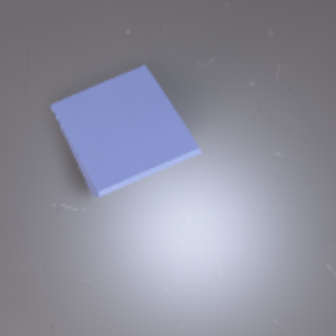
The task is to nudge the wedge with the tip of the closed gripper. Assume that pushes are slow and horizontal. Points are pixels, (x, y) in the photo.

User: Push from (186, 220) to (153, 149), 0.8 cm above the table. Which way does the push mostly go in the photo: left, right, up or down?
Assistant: up

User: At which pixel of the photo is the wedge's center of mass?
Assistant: (127, 140)

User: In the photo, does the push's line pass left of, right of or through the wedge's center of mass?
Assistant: Right of it

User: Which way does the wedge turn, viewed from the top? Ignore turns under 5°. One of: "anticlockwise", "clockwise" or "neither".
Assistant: anticlockwise
